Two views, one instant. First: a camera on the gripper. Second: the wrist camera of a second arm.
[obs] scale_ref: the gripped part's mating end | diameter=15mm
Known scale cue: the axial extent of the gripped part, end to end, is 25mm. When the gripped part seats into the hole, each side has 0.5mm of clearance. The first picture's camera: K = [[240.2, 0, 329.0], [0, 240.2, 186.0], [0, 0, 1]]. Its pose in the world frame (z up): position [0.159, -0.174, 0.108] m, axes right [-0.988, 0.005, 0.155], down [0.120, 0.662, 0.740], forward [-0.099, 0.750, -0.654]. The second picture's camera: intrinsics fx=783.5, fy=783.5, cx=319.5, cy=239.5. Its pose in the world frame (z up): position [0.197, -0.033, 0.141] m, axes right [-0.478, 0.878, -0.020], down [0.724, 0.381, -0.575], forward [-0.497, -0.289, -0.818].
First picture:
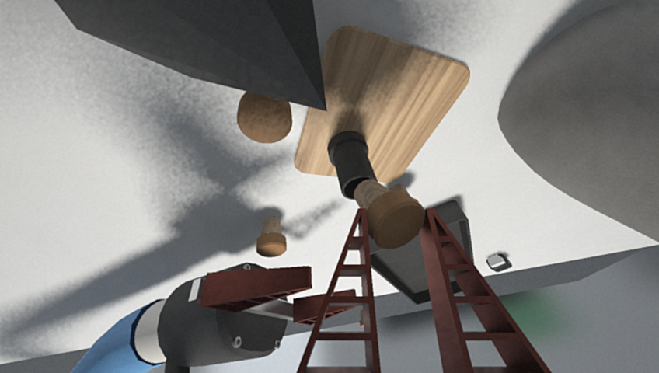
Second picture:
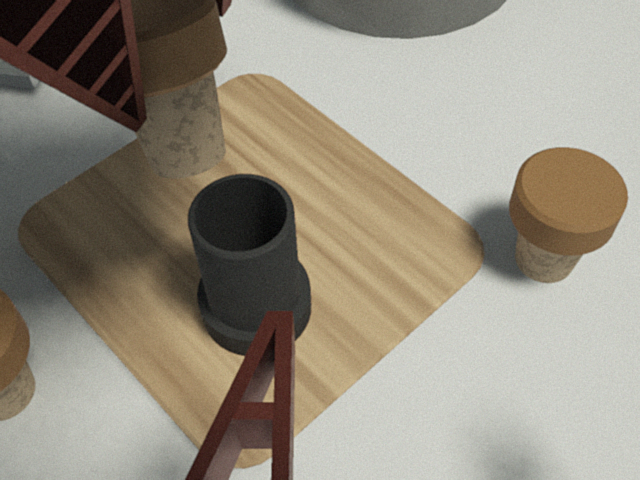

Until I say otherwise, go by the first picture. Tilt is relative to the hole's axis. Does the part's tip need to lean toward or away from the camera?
It needs to lean toward the camera.
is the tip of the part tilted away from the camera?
yes
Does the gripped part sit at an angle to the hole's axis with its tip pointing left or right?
Left
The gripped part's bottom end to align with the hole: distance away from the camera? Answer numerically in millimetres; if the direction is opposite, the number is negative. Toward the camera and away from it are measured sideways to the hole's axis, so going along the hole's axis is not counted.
+8.4
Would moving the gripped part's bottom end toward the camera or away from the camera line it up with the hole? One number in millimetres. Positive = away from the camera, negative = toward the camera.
+8.4
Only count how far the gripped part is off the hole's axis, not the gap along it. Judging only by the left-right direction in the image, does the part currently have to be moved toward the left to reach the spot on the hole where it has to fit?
Yes
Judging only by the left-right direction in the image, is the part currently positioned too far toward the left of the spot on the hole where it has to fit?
No
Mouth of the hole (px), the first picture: (359, 188)
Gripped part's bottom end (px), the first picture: (366, 192)
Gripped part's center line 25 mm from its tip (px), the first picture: (401, 227)
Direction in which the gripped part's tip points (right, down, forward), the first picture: [-0.35, -0.48, 0.80]
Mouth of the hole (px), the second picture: (240, 213)
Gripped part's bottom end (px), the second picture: (188, 158)
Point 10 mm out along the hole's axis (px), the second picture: (234, 175)
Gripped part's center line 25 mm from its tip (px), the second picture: (143, 10)
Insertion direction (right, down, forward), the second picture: [0.02, 0.57, 0.82]
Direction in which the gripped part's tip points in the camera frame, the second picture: [0.17, 0.80, 0.58]
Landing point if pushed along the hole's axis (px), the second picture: (197, 195)
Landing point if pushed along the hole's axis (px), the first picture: (361, 175)
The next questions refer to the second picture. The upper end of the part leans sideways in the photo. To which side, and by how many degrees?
Left, 4°
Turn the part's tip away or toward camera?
away
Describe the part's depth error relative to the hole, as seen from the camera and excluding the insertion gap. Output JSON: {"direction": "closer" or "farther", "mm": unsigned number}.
{"direction": "farther", "mm": 5.8}
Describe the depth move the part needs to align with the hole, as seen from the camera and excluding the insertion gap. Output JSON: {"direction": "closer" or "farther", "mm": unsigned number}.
{"direction": "closer", "mm": 5.8}
